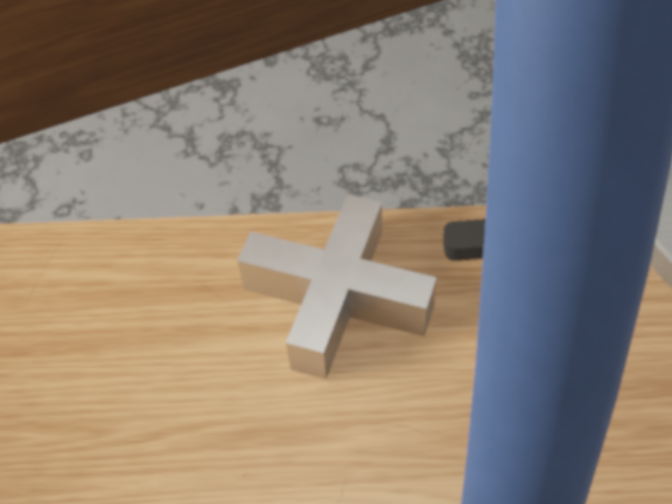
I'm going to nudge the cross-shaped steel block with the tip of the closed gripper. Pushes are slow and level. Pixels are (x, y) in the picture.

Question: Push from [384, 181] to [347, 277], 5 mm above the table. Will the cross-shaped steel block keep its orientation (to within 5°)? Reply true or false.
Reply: true
